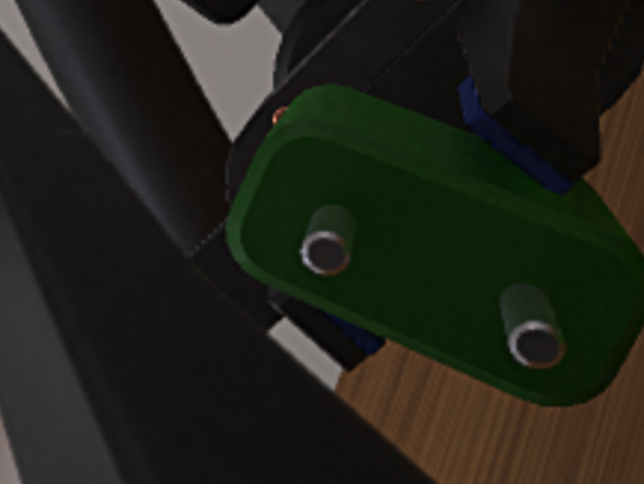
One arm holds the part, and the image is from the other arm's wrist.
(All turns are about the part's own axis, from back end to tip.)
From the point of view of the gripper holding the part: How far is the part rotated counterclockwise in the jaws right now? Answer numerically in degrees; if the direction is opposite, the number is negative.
-20

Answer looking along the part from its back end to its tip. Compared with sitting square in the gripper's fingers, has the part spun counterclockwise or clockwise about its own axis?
clockwise

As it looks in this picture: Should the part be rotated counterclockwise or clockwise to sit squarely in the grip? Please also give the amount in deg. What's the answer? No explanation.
clockwise, 20°

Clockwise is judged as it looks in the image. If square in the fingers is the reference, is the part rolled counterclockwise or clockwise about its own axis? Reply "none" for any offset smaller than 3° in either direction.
counterclockwise
